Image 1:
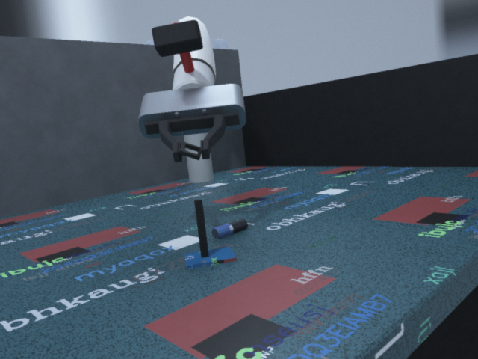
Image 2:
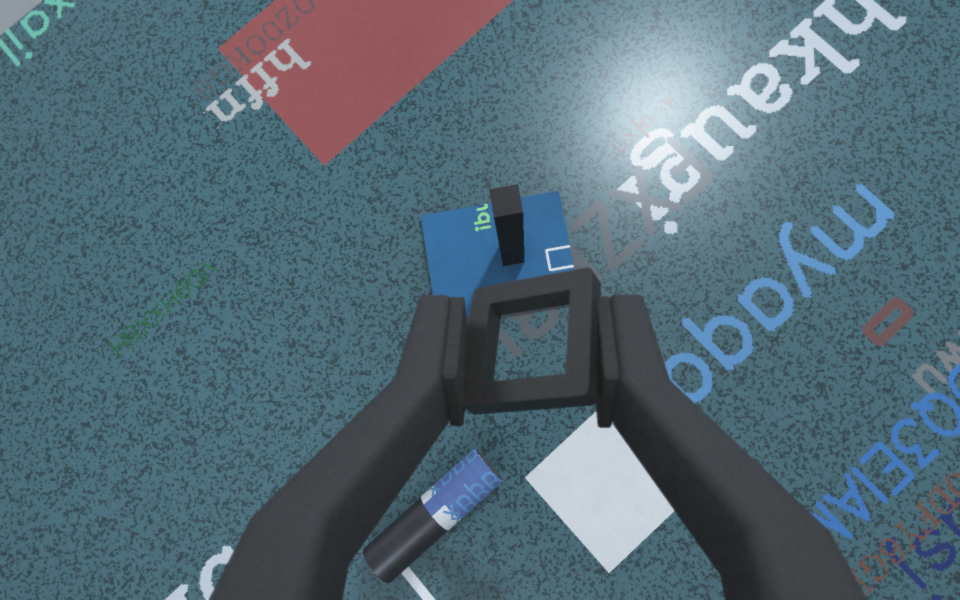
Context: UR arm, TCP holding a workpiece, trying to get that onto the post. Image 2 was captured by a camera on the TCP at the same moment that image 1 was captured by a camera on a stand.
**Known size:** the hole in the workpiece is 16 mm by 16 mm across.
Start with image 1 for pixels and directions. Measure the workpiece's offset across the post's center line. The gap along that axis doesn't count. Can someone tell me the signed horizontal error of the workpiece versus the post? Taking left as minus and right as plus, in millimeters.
-2.1 mm

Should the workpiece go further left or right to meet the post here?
right

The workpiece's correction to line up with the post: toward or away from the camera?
Toward

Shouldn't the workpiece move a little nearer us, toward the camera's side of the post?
Yes

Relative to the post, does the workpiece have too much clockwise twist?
Yes.

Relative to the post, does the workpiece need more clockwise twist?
No.

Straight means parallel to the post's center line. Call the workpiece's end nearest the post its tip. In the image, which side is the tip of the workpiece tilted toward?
Left

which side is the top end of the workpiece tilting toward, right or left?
right

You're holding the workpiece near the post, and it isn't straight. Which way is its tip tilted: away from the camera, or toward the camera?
away

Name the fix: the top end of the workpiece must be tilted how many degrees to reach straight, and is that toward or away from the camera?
26 degrees away from the camera

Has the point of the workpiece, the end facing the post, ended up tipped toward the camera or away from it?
Away from it
